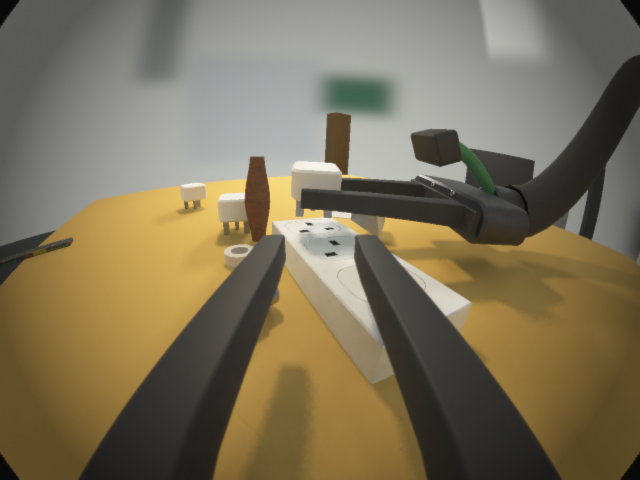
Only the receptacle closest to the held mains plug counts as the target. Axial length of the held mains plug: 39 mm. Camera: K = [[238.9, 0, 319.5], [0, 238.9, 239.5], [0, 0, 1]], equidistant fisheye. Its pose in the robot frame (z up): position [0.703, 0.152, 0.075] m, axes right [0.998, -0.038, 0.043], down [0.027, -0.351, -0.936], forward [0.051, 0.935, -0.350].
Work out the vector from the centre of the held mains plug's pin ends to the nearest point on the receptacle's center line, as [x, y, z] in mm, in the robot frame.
[-0.1, 0.1, 0.0]

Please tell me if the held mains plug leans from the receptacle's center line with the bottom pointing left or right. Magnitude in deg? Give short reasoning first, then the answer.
Bottom at (313, 212)
30 mm back along its center line: (315, 176)
If it were straight, that would be at (314, 176)
The difference has a component of 1.1 px right
At about 1.27 px/mm, that's 1.1 / 1.27 = 0.9 mm
Its back end leans asin(0.9 / 30) = 2° that way, so its bottom points left
So: 2° left

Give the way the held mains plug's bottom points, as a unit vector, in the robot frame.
[-0.03, 0.12, -0.99]

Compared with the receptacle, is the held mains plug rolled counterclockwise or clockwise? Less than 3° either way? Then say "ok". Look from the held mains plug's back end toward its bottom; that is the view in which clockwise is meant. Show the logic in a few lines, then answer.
Across its bottom, its midline runs from (295, 211) to (330, 213)
Matched to the receptacle, that would run from (296, 214) to (328, 211)
So it's rolled about 20° clockwise
So: Clockwise

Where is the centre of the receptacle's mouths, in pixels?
(312, 226)

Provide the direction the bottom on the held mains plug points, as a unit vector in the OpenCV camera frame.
[-0.07, 0.89, 0.45]

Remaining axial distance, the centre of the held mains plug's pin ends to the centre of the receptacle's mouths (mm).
12.0 mm

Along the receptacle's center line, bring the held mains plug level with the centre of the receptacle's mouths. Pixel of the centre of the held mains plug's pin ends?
(312, 226)
